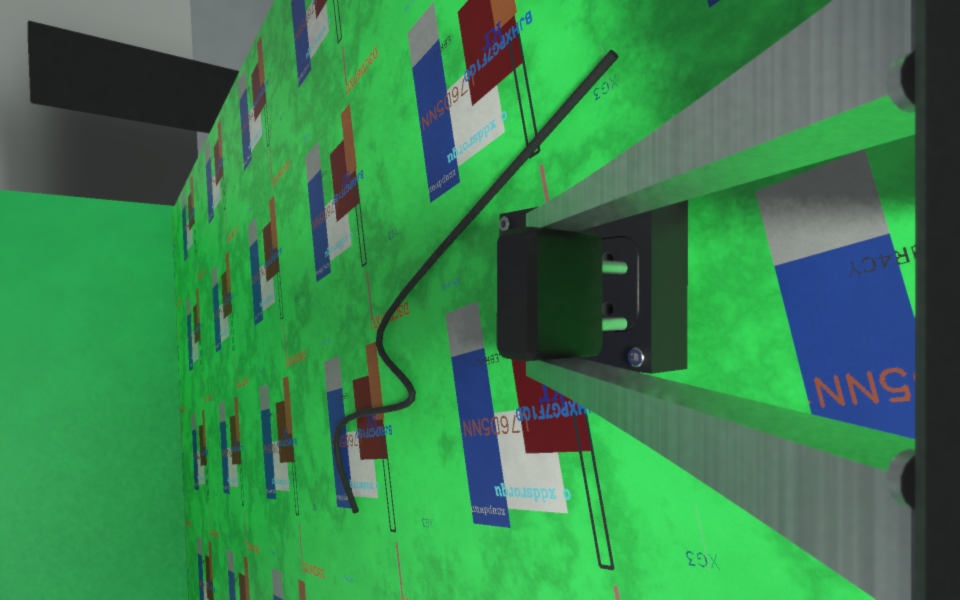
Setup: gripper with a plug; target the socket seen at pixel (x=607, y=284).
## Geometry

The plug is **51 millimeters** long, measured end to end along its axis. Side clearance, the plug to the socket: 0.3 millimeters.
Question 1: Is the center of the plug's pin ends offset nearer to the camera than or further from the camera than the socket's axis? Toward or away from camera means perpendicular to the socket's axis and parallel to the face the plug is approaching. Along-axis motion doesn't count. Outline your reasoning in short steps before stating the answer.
Tip at (622,295), socket at (607,284)
Gap along the axis ≈ 13.2 mm
Pushed straight in, it lands at (646,296)
Its miss has a component of 39.3 px nearer to the camera
Scale that way ≈ 2.22 px/mm
Offset = 39.3 / 2.22 = 17.7 mm
=> Nearer
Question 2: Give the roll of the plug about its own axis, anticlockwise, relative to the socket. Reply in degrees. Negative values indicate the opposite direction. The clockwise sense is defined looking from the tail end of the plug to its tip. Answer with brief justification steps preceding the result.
Across its tip, its midline runs from (622,329) to (623,261)
Matched to the socket, that would run from (622,329) to (623,261)
So it's rolled about 0°
=> 0
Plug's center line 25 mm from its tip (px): (572,294)
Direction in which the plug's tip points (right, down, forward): [0.79, 0.01, 0.61]
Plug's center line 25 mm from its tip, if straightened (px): (572,295)
